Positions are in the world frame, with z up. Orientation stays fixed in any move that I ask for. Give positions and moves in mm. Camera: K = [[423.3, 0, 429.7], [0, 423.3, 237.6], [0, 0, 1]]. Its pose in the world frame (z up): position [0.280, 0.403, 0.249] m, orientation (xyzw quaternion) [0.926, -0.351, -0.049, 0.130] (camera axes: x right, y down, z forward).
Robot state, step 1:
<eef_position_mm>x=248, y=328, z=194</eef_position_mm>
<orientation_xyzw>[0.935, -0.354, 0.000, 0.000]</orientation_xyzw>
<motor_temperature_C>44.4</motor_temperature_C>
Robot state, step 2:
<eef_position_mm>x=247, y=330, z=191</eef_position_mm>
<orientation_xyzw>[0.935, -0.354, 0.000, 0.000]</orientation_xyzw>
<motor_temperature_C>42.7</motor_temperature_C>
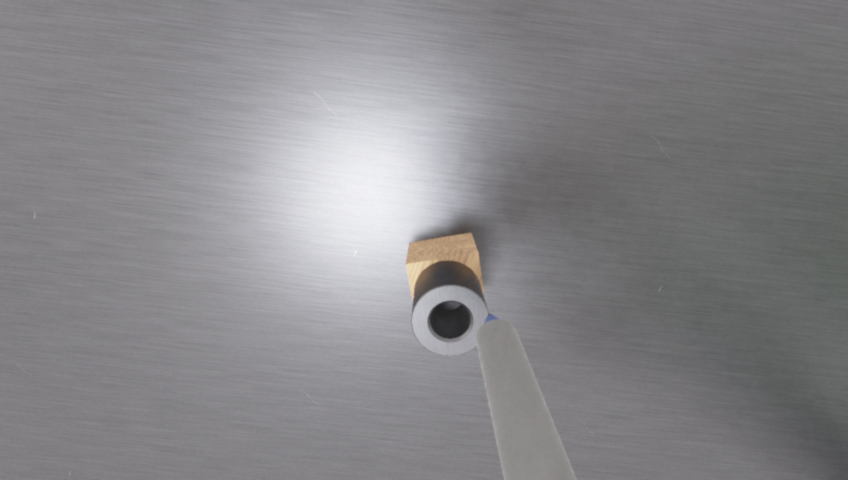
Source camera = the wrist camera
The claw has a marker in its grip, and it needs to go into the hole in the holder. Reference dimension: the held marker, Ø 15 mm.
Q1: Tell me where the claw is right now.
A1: x=247, y=330, z=191
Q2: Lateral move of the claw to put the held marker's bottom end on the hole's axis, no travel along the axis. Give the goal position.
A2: x=231, y=335, z=191
